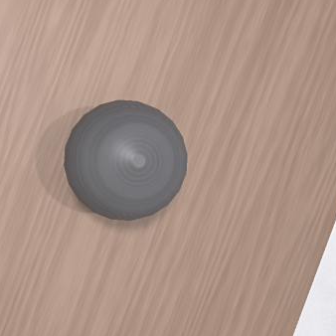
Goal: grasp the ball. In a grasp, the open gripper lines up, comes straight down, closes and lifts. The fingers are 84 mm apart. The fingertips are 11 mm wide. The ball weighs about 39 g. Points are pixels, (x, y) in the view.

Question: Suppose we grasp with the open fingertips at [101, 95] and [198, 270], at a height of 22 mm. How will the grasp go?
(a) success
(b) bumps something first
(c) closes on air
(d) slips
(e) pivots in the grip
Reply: a
